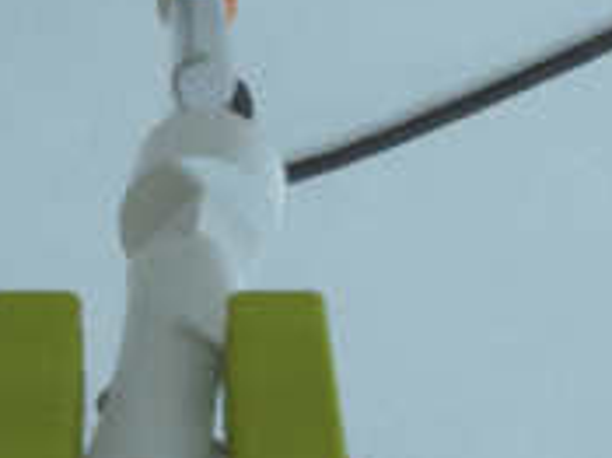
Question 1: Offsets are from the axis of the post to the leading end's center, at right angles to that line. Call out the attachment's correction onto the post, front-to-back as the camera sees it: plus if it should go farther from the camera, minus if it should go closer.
-2 mm
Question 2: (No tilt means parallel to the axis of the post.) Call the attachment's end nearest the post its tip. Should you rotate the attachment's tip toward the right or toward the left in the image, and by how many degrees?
Toward the left, 7°
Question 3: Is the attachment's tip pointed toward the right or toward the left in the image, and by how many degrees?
Toward the right, 7°
